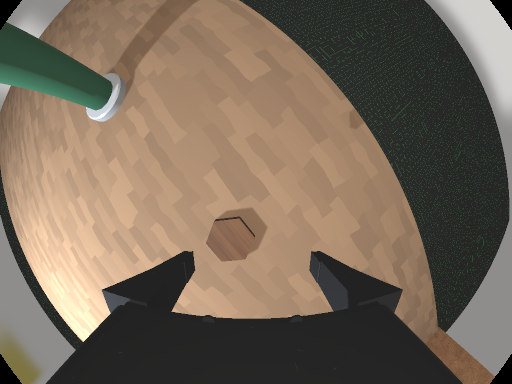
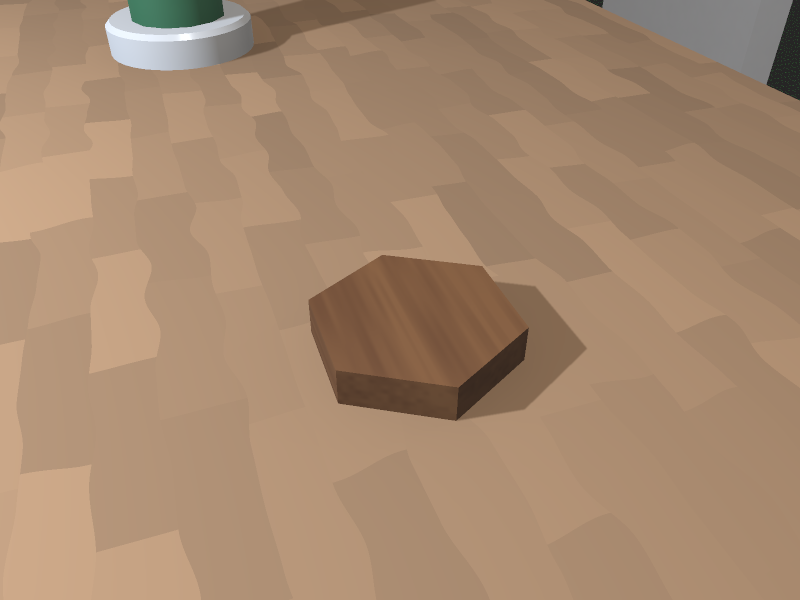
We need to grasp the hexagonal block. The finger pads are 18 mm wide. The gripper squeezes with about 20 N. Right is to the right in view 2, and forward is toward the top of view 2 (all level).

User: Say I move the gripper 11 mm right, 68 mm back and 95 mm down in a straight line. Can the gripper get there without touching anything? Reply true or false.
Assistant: true
